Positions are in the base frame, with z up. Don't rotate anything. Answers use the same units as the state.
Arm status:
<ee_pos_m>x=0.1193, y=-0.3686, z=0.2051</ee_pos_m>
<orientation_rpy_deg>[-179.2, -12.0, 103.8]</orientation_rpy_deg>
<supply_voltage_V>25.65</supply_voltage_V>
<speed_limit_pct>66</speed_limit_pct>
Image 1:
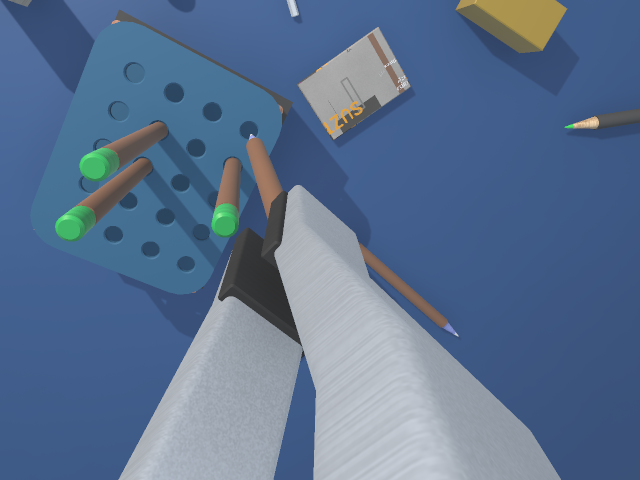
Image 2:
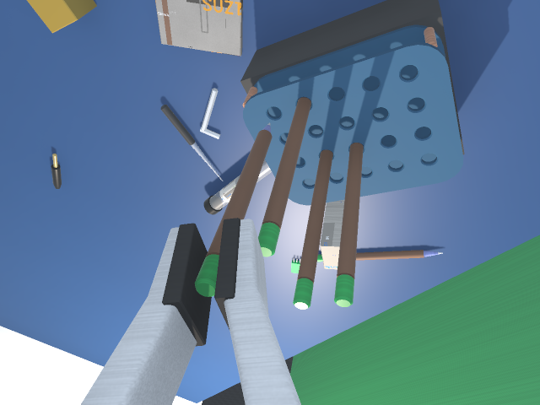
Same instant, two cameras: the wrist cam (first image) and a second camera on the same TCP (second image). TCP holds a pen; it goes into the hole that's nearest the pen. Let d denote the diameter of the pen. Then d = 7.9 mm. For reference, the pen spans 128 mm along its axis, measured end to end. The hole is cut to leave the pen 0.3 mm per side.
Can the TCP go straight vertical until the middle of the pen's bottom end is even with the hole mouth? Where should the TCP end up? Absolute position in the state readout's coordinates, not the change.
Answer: x=0.1193, y=-0.3686, z=0.1932
